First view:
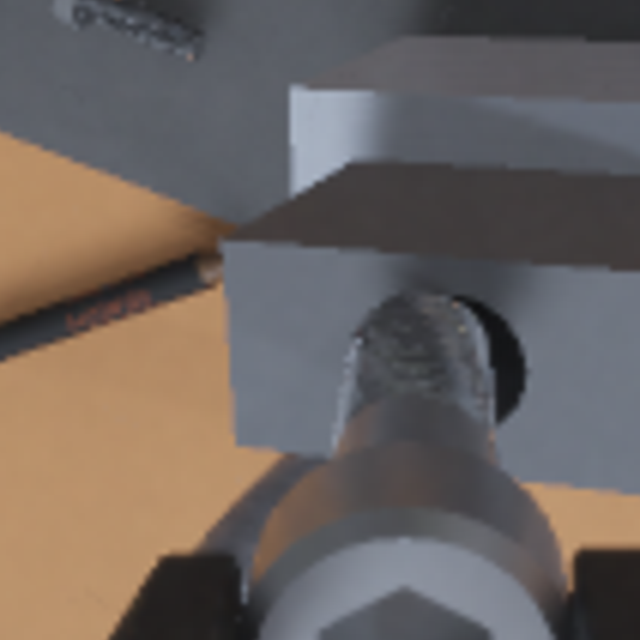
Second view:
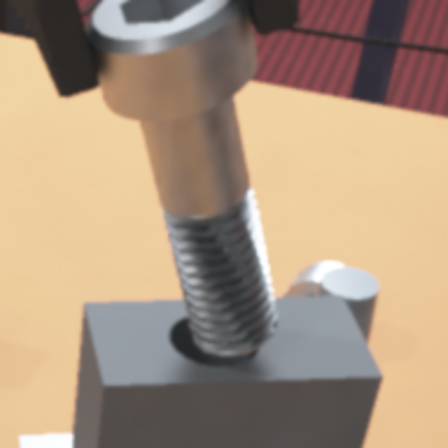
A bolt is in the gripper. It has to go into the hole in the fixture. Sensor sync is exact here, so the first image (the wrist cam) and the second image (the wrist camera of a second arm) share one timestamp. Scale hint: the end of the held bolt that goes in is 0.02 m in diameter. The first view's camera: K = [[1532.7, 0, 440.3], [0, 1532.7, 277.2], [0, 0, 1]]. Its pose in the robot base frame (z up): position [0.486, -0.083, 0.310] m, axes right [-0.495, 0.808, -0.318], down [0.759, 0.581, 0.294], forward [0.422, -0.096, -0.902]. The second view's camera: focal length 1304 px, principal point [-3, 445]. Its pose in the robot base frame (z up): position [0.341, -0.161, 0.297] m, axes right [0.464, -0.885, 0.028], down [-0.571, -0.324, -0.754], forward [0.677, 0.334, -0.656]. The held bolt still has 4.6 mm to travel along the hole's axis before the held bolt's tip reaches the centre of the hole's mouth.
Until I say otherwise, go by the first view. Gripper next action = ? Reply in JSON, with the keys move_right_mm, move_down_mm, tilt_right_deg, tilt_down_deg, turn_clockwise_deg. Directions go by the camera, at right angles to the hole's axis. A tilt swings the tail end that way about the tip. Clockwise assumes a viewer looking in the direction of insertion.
{"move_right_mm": 3.8, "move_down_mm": 2.7, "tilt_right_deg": -18, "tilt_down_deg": 1, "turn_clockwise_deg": 0}
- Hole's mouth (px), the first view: [454, 365]
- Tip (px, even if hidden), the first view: [418, 355]
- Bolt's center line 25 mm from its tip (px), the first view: [416, 424]
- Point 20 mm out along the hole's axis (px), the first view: [407, 418]
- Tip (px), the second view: [235, 330]
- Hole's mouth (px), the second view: [214, 339]
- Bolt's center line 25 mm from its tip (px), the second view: [216, 244]
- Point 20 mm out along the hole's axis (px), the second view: [226, 268]
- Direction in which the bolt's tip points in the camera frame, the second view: [0.29, 0.70, 0.66]
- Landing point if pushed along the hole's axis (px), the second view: [232, 346]
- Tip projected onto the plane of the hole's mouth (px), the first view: [429, 344]
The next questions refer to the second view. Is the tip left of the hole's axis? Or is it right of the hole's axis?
Right
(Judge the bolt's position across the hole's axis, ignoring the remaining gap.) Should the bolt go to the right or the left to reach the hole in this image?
The left
